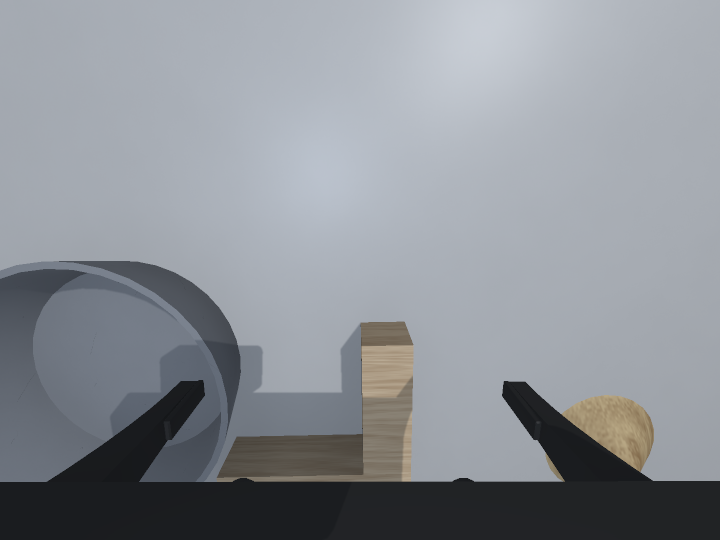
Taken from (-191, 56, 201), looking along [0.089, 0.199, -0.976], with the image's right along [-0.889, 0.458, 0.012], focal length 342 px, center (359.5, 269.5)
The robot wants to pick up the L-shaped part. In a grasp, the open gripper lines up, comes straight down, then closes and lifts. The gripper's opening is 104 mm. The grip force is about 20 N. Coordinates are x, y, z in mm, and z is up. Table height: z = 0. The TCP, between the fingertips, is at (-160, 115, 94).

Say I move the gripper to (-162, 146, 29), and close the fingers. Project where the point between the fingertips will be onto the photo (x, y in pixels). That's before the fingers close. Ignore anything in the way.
(383, 366)

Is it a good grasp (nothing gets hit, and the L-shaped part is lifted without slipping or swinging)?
Yes

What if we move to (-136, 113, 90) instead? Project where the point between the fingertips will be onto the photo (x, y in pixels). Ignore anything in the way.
(294, 406)

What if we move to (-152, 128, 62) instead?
(353, 378)
